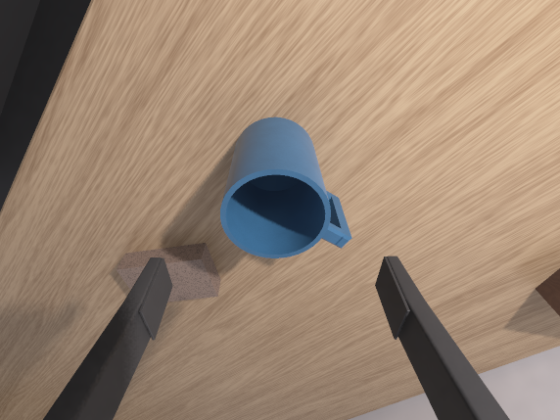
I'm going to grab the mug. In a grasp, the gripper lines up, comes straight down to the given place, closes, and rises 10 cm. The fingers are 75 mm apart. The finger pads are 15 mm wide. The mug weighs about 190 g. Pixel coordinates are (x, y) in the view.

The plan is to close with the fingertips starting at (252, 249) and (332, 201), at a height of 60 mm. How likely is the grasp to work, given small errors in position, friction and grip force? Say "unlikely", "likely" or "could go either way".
could go either way
